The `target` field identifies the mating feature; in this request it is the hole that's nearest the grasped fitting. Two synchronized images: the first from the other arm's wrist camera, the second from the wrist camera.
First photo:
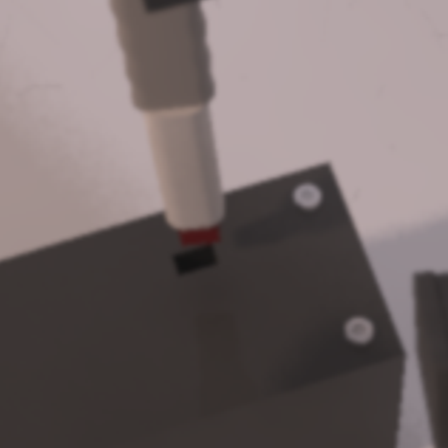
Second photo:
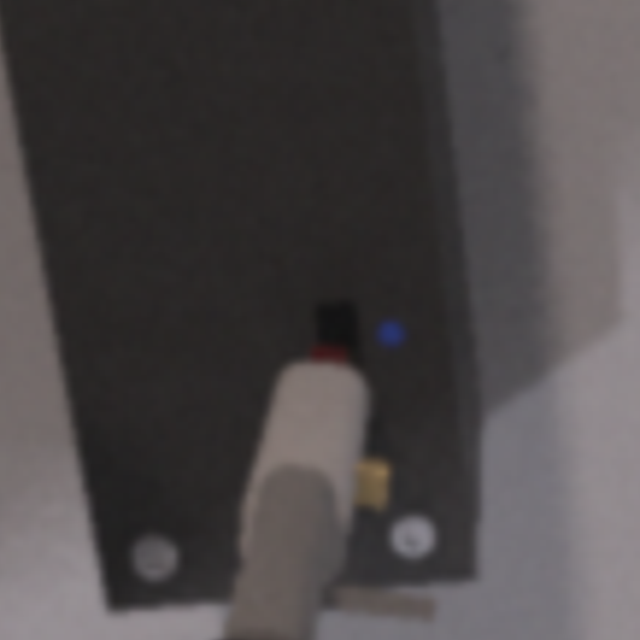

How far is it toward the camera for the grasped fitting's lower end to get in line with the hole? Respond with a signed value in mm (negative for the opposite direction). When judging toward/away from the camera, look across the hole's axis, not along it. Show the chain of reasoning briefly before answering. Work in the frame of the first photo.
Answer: The first photo: tip at (200, 235), hole at (195, 259)
The second photo: tip at (327, 378), hole at (338, 337)
Let g be the gap along the axis, d the offset away from the first photo's camera, and s the offset to the right in the first photo
s ≈ 1.4 mm
In the first photo it looks 3.3 mm out along the axis: 0.47 g + 0.88 d - 0.01 s = 3.3
In the second photo it looks -0.1 mm across the axis (right is positive): 0.98 d + 0.22 s = -0.1
Solving: g = 7.8 mm, d = -0.4 mm
So: -0.4
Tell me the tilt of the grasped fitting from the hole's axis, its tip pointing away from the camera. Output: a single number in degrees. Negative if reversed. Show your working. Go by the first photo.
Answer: Tip at (200, 235)
50 mm back along its center line: (162, 32)
If it were straight, that would be at (164, 33)
The difference has a component of 1.2 px away from the camera
At about 6.71 px/mm, that's 1.2 / 6.71 = 0.2 mm
Its back end leans asin(0.2 / 50) = 0° that way
So: 0
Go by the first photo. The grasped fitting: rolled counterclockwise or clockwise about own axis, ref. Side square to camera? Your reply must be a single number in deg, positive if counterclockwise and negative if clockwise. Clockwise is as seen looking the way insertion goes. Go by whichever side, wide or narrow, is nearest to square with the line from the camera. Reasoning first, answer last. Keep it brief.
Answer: Across its tip, its midline runs from (181, 237) to (220, 233)
Square to the camera, that would run from (181, 239) to (219, 231)
So it's rolled about 6° clockwise
So: -6
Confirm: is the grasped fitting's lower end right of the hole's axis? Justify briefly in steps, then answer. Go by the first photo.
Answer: Tip at (200, 235), hole at (195, 259)
Gap along the axis ≈ 7.9 mm
Pushed straight in, it lands at (205, 260)
Its miss has a component of 9.4 px right
Scale that way ≈ 6.58 px/mm
Offset = 9.4 / 6.58 = 1.4 mm
So: yes
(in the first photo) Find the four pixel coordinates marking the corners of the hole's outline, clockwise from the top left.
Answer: (171, 255), (212, 242), (219, 263), (178, 276)
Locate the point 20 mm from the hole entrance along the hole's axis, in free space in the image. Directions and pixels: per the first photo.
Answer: (182, 193)
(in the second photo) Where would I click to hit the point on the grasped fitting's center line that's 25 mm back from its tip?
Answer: (307, 474)
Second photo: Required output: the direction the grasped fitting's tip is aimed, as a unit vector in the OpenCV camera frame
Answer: [-0.06, -0.43, 0.90]
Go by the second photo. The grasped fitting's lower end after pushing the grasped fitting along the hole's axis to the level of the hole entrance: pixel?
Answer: (333, 352)
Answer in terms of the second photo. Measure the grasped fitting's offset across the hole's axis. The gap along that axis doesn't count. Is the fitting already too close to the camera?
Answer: No
